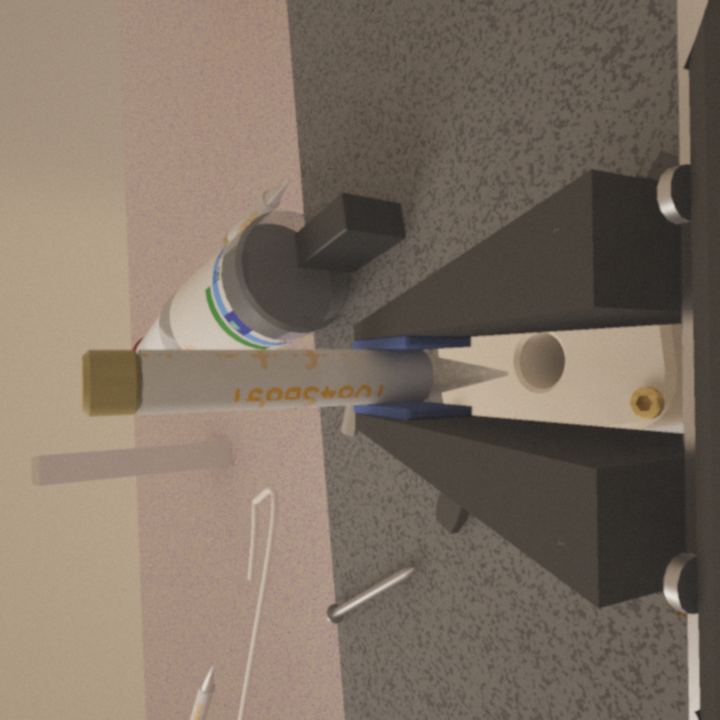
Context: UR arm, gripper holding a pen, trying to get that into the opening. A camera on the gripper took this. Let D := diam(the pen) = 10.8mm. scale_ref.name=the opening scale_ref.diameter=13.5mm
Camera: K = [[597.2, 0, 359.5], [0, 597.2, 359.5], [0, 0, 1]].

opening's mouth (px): (538, 360)
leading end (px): (506, 373)
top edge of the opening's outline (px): (538, 332)
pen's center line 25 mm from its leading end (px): (411, 375)
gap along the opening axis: 12 mm
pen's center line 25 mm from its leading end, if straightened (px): (420, 375)
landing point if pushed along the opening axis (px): (541, 373)
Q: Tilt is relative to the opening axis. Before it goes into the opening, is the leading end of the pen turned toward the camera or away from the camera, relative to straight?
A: toward
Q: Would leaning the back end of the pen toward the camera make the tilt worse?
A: No
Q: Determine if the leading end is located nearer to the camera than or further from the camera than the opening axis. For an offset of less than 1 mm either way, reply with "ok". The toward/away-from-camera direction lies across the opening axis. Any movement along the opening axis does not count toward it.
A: ok
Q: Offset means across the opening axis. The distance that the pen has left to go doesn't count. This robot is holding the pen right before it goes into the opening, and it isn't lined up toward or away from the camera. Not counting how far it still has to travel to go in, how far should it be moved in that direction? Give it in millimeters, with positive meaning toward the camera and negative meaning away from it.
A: -1 mm
